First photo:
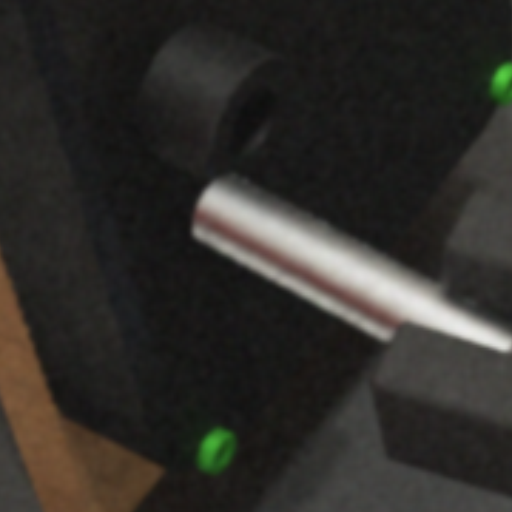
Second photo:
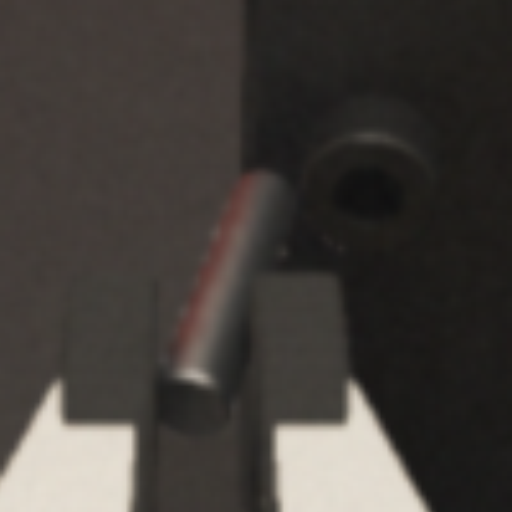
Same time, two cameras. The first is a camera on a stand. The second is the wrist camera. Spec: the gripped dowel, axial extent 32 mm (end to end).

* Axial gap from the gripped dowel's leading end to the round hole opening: 2.5 mm
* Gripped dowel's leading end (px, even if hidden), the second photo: [264, 200]
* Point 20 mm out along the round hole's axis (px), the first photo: [443, 210]
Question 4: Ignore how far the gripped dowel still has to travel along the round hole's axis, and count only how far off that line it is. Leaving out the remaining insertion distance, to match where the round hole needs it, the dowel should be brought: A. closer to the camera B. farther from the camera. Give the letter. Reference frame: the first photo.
B
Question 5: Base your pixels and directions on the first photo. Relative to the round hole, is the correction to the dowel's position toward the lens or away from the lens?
Away from the lens
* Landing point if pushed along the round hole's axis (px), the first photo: [190, 194]
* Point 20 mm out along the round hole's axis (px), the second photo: [350, 318]
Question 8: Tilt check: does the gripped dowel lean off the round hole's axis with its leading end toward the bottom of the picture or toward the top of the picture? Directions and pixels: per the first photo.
Up
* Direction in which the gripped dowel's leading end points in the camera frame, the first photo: [-0.84, -0.44, 0.32]
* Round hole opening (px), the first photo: [253, 122]
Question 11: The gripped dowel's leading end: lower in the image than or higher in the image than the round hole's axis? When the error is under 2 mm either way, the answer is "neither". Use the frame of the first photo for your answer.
Lower
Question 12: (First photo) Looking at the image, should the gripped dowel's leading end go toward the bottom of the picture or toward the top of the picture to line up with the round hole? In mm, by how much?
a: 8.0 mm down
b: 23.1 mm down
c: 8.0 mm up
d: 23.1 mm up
c
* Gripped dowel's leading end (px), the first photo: [213, 205]
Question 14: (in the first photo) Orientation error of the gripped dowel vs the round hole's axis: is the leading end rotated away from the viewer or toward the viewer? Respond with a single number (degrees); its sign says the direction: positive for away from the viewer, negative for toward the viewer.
2
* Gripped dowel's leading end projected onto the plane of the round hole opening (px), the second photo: [267, 186]
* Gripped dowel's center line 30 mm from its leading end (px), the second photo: [195, 391]
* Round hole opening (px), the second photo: [368, 197]
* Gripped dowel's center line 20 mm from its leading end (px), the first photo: [399, 306]
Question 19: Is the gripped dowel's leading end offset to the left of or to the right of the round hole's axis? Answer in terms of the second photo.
Left
